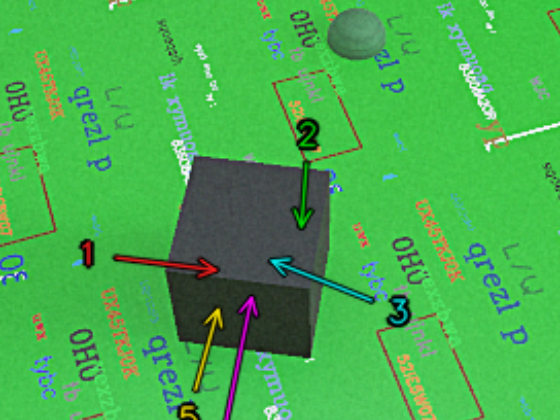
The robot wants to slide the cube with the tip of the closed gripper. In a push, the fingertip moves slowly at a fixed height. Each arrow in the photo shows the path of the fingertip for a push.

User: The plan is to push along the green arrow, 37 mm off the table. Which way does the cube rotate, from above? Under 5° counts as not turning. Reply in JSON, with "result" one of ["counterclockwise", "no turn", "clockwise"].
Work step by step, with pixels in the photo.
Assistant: The push goes from [306, 162] to [301, 226].
In the photo, it goes mostly down.
The center of mass is at [253, 257]. Projected to the push's height, it's at [252, 249].
The push's line passes right of the center of mass.
Pushing down, right of the center of mass, turns it clockwise.
Answer: {"result": "clockwise"}
